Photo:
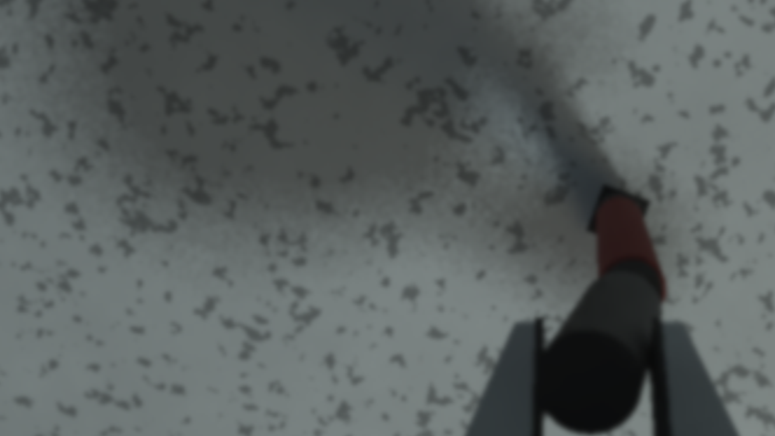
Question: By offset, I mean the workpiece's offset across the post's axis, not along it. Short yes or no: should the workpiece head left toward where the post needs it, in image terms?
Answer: No
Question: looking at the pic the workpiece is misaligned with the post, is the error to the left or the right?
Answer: to the left
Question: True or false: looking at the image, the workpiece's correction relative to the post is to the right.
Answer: True
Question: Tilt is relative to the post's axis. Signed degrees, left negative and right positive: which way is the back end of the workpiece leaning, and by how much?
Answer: -7°
